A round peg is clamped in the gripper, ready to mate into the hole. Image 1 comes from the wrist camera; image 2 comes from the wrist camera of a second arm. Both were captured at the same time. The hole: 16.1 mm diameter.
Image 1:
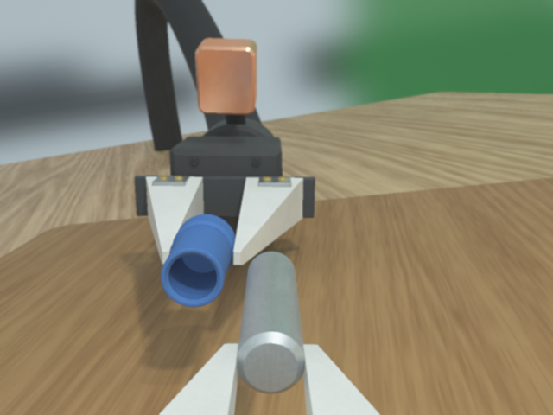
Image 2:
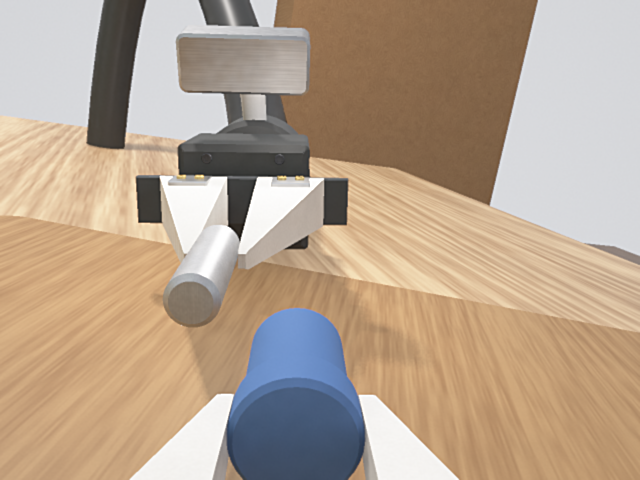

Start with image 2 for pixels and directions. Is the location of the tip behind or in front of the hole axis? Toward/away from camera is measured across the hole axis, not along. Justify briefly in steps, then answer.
Image 2: tip at x=190, y=302, hole at x=297, y=350
Image 1: tip at x=271, y=272, hole at x=192, y=278
Let g be the gap along the axis, d the offset away from image 2's camera, and s the offset to the right in image 2
s ≈ -27.0 mm
In image 2 it looks 11.2 mm out along the axis: 0.41 g - 0.89 d - 0.21 s = 11.2
In image 1 it looks -10.1 mm out along the axis: 0.4 g + 0.75 d + 0.52 s = -10.1
Solving: g = 11.5 mm, d = -0.9 mm
So: in front
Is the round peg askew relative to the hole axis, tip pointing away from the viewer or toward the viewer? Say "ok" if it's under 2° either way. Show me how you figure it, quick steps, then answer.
Tip at x=190, y=302
50 mm back along its center line: x=217, y=248
If it were straight, that would be at x=217, y=249
The difference has a component of 1.0 px toward the viewer
At about 2.97 px/mm, that's 1.0 / 2.97 = 0.3 mm
Its rear end leans asin(0.3 / 50) = 0° that way
So: ok
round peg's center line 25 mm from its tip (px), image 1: x=271, y=307
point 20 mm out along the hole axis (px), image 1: x=182, y=304
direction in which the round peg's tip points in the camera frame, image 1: [0.00, -0.25, 0.97]
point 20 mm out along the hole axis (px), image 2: x=297, y=318
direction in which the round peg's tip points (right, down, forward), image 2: [0.02, 0.26, -0.96]
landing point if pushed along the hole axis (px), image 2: x=181, y=320
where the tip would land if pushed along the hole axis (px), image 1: x=271, y=259
